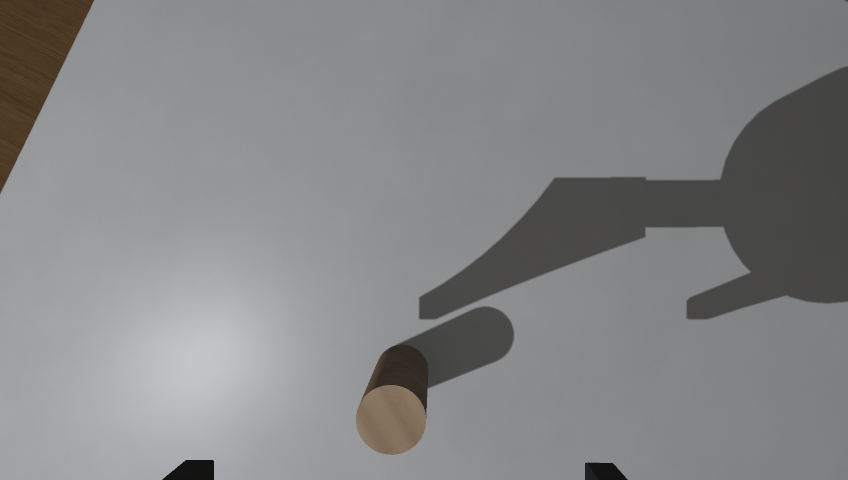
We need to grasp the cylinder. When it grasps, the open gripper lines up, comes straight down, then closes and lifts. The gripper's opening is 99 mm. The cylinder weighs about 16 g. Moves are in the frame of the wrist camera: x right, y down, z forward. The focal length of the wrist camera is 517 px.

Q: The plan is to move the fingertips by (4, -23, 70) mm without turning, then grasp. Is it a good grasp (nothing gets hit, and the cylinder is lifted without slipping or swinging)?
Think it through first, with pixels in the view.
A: Open fingertips: (293, 337) and (539, 337)
Their height above the table: 28 mm
Way in: clear.
Between the pads: nothing. They close 5 mm to the side of it.
Answer: No.

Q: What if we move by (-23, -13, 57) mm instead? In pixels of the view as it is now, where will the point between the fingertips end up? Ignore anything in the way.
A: (345, 372)

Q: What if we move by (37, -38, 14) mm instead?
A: (526, 322)

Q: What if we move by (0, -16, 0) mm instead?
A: (398, 415)

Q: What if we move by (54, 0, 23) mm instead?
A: (577, 442)

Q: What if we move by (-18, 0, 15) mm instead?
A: (340, 451)

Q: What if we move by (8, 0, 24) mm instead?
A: (427, 440)
